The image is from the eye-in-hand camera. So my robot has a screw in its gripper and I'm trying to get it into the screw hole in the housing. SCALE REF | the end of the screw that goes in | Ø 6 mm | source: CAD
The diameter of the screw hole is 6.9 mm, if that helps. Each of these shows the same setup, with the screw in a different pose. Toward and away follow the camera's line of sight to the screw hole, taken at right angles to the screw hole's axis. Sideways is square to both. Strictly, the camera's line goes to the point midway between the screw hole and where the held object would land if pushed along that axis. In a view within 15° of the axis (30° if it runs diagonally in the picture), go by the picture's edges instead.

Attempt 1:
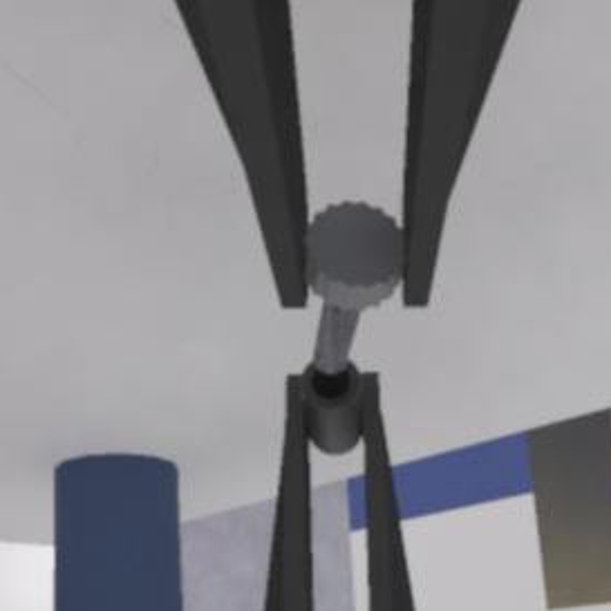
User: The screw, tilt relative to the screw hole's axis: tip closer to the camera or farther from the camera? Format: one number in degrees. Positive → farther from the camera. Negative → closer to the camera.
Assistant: -4
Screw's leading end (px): (329, 358)
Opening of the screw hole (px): (330, 381)
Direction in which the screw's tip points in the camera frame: [-0.14, 0.37, 0.92]

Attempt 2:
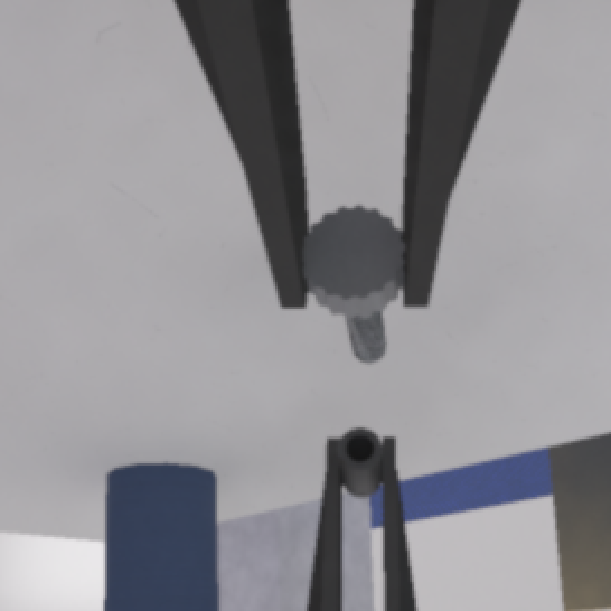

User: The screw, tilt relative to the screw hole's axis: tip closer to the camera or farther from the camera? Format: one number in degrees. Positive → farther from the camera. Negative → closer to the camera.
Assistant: +1
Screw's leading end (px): (369, 348)
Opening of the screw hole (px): (359, 448)
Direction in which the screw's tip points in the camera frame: [0.09, 0.27, 0.96]

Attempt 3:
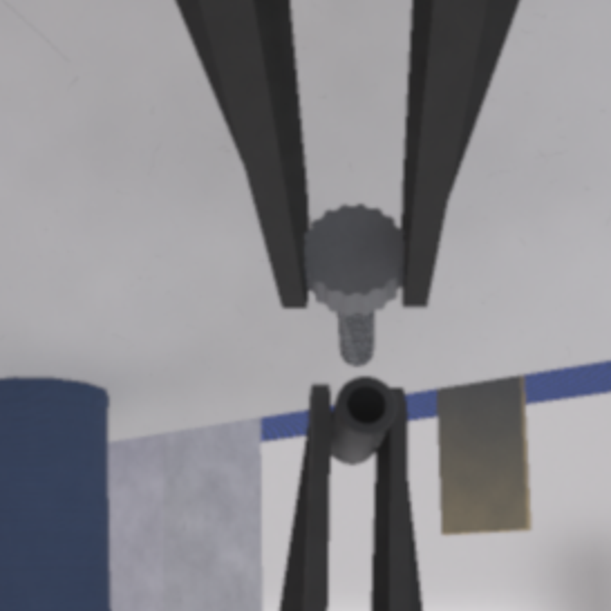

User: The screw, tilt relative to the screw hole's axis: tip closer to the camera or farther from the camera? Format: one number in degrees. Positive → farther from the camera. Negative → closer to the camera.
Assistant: -3
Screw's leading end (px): (357, 351)
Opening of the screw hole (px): (366, 405)
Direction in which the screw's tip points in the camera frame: [0.01, 0.30, 0.95]

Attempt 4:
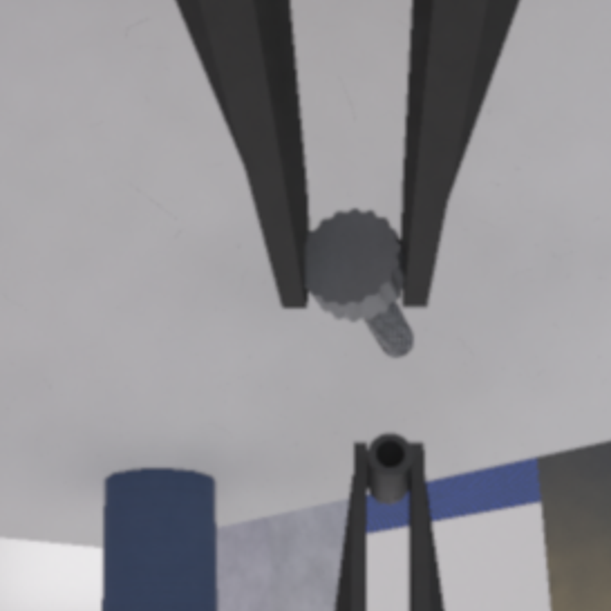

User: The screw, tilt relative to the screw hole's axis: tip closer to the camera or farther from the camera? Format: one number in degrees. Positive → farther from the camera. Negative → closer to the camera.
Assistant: +6
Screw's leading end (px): (398, 342)
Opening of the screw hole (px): (390, 454)
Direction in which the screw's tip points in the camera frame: [0.26, 0.22, 0.94]

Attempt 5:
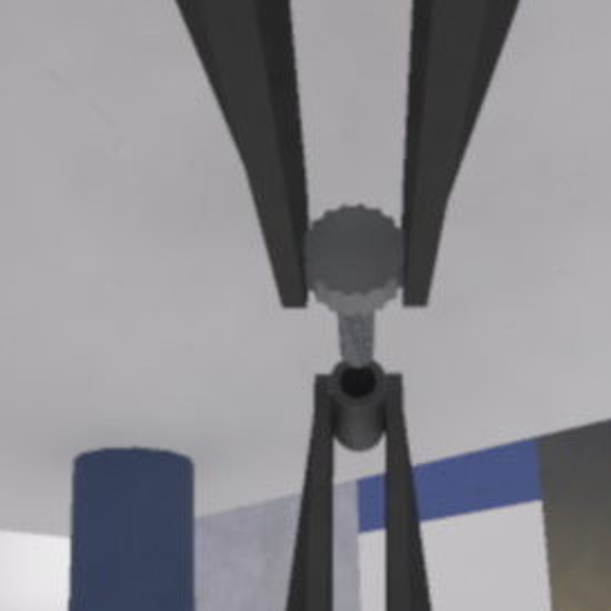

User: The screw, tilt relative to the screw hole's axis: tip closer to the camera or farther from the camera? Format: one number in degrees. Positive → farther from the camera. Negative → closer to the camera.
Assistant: 0
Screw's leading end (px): (357, 351)
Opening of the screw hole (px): (357, 381)
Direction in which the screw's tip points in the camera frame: [0.01, 0.30, 0.95]

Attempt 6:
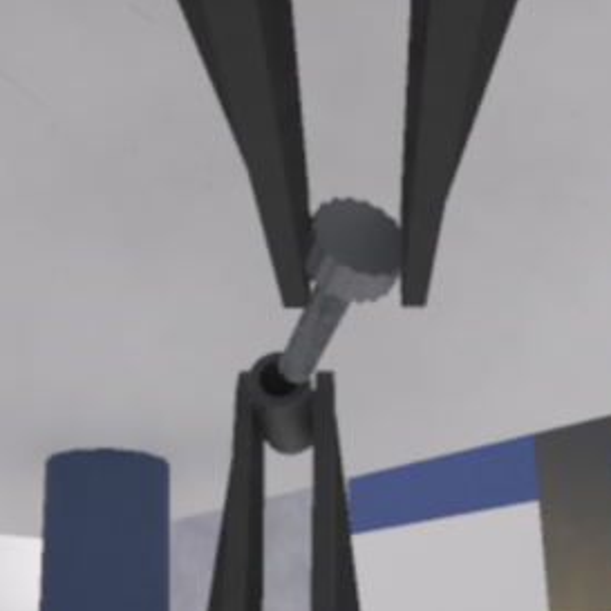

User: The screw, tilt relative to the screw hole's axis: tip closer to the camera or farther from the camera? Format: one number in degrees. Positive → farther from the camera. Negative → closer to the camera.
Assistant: -8
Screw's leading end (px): (295, 368)
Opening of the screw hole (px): (278, 379)
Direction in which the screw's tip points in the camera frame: [-0.35, 0.47, 0.81]
